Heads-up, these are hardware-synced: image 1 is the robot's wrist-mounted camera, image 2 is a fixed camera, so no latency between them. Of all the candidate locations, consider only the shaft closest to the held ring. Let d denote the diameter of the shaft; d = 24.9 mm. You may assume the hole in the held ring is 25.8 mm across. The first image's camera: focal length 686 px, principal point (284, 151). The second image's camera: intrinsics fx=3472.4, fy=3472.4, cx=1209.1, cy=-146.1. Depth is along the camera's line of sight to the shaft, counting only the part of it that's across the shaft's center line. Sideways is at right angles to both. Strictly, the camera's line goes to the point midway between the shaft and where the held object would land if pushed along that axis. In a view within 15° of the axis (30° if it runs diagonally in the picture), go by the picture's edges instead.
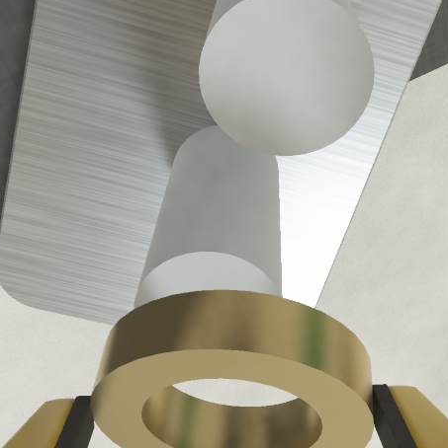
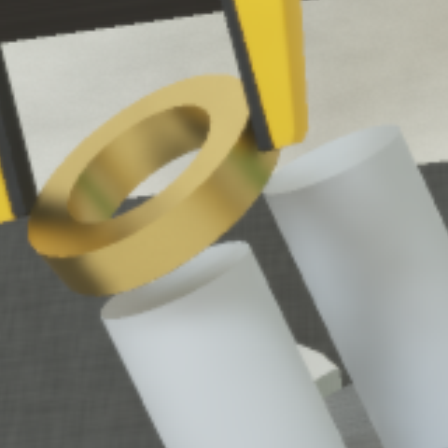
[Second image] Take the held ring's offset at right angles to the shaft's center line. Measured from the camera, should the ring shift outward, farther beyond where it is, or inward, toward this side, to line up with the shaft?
Outward
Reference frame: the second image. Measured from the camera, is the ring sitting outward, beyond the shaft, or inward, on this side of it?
Inward
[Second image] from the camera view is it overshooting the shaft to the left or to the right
to the right
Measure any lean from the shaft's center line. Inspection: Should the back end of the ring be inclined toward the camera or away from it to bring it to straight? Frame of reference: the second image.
The back end should be inclined 14° away from the camera.
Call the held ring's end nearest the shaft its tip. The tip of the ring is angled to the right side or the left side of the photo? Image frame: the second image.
It is angled to the right side.
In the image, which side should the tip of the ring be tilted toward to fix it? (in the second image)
Left
